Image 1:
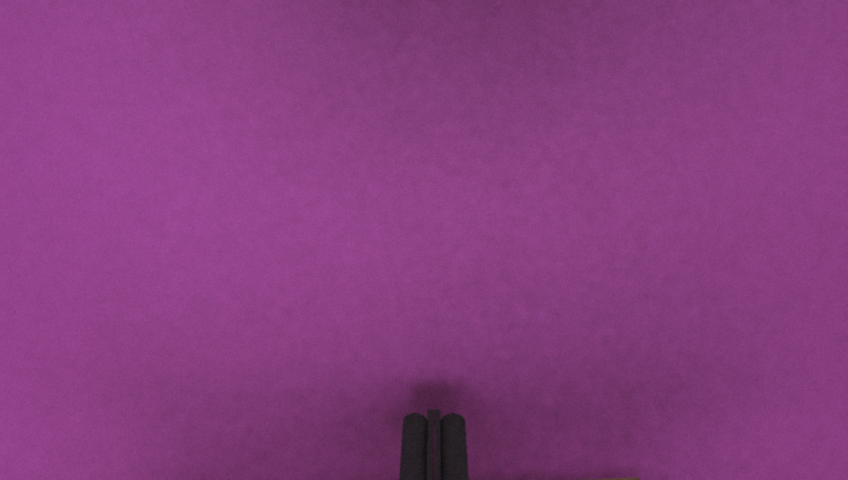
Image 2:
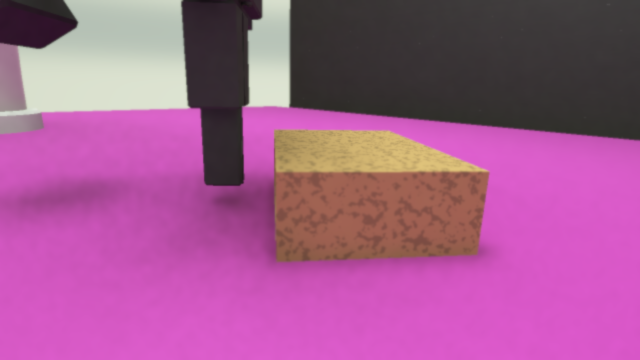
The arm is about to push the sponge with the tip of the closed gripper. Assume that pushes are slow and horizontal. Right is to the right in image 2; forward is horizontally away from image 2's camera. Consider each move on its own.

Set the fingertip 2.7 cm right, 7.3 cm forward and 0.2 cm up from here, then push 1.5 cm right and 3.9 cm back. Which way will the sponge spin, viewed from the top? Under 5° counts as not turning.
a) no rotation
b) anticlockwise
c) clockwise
a

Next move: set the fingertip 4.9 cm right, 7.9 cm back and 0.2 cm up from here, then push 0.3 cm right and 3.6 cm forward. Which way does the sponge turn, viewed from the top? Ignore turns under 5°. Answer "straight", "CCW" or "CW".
straight

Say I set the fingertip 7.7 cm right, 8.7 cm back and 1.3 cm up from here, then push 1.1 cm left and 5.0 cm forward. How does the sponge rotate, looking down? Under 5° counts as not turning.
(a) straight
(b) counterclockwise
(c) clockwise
a
